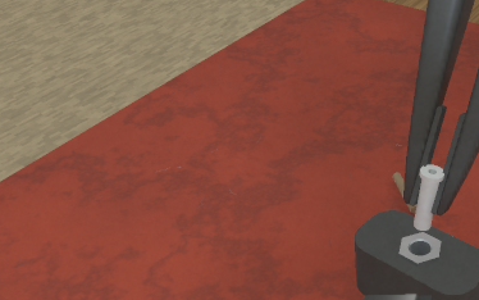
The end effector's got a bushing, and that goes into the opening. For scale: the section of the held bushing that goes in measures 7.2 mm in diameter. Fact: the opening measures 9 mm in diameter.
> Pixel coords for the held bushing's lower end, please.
(422, 225)
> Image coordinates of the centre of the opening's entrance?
(420, 247)
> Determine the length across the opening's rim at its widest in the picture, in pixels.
21 px
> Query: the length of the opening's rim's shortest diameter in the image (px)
15 px
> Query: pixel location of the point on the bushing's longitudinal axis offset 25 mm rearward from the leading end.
(431, 175)
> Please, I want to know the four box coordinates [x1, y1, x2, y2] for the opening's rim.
[409, 239, 430, 254]
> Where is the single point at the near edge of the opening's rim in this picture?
(420, 254)
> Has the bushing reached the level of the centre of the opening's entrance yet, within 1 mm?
No
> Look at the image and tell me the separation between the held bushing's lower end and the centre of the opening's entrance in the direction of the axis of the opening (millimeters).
13 mm
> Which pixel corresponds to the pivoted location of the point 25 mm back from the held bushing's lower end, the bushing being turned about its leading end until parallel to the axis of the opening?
(423, 176)
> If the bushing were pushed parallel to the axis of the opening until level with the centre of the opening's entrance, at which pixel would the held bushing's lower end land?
(421, 248)
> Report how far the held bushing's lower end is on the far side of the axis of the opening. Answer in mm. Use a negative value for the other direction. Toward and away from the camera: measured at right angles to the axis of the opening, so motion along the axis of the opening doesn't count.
-1
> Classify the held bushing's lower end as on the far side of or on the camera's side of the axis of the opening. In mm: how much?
Camera's side, 1 mm
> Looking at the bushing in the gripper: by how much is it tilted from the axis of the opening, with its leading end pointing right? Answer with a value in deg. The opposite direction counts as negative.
-8
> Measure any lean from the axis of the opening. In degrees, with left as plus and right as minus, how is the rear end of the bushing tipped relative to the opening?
-8°
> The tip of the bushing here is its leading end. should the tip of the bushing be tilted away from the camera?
yes
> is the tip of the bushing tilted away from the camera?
no
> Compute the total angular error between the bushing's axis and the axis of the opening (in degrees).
8°
